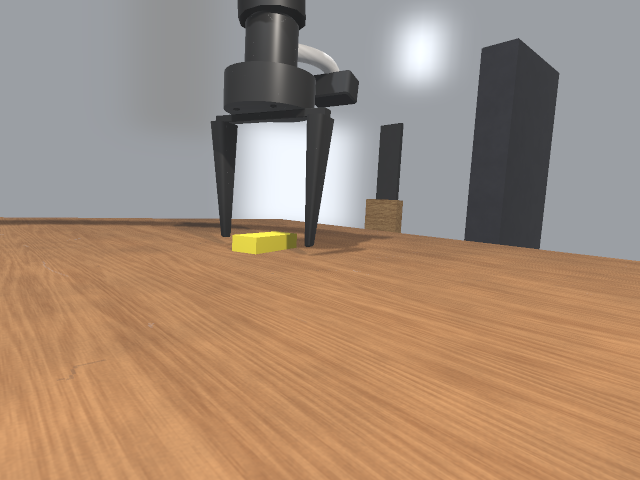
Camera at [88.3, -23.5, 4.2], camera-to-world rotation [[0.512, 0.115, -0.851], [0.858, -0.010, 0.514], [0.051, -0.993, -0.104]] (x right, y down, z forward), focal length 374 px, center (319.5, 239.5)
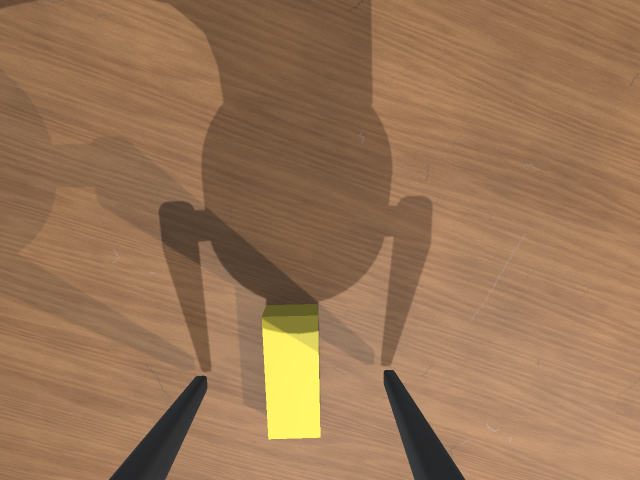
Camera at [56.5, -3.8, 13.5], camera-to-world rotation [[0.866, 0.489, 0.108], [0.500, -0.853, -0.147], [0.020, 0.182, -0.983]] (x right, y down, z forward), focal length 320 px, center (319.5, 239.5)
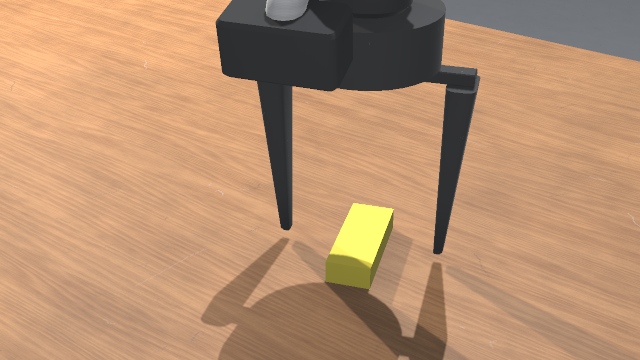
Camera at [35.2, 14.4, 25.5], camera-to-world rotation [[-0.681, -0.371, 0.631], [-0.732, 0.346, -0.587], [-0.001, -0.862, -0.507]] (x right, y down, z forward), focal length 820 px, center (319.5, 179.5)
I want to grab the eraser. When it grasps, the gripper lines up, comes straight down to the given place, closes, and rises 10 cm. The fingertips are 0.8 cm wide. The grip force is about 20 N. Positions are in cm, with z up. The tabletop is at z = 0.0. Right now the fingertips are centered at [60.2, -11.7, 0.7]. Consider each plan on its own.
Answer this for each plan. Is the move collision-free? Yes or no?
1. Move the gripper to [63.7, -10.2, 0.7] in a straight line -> No
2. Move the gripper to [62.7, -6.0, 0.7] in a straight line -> No
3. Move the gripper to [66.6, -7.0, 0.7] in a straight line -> No
